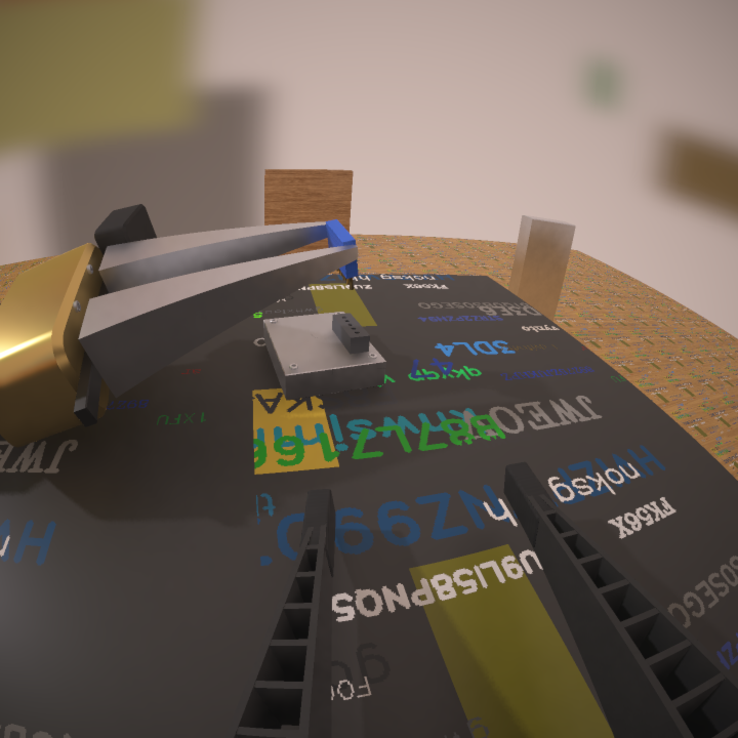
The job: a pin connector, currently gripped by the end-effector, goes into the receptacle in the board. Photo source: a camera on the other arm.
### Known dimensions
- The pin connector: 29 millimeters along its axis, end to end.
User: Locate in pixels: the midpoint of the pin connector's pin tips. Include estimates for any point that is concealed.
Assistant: (344, 279)
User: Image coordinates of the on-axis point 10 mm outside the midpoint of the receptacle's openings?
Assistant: (351, 307)
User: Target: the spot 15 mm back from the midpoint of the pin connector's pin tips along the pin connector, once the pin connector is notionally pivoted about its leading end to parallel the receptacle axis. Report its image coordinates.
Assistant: (346, 251)
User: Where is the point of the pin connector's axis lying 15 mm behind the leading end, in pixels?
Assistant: (342, 254)
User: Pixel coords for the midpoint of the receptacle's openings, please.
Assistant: (350, 324)
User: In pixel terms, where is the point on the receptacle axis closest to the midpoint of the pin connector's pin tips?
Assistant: (353, 279)
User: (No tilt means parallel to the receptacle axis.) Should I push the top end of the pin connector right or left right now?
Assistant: Right
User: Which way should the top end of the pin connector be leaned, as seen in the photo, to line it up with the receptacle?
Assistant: Right
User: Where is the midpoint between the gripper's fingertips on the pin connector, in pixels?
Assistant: (346, 238)
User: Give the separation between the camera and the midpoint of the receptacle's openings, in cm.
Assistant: 22.2 cm
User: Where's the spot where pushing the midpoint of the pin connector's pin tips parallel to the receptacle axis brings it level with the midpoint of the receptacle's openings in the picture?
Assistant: (342, 324)
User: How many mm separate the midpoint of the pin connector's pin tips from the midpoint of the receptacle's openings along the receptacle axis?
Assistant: 26.1 mm
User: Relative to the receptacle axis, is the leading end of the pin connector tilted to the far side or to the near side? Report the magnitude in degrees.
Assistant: 15° to the far side
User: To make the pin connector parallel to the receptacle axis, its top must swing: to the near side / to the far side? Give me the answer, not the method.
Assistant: far side
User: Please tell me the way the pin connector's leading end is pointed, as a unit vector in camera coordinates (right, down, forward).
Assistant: [0.05, 0.70, 0.71]
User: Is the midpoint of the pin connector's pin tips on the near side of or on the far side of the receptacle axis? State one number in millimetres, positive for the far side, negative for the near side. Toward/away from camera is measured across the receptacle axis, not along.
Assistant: -0.9
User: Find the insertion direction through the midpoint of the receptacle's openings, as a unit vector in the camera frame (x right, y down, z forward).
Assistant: [-0.07, 0.86, 0.51]
